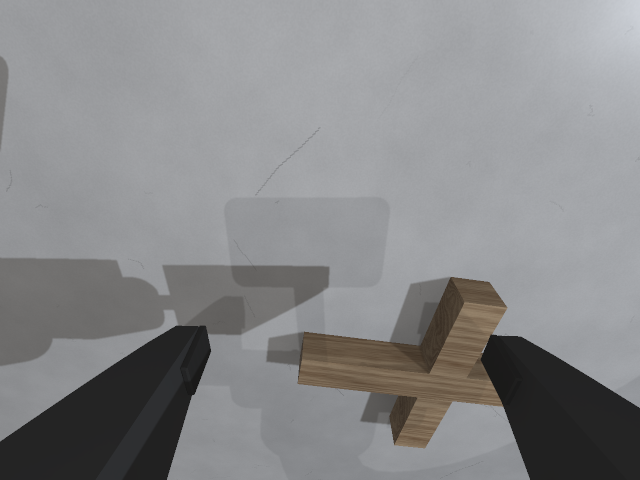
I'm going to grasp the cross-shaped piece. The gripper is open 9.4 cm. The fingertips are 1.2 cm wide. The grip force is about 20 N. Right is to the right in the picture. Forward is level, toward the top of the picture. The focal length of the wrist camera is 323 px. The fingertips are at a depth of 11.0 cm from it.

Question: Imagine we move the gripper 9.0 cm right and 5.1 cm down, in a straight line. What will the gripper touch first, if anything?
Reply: Nothing

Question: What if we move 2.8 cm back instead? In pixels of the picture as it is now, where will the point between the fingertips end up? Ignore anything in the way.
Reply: (343, 393)

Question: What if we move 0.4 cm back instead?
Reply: (346, 350)
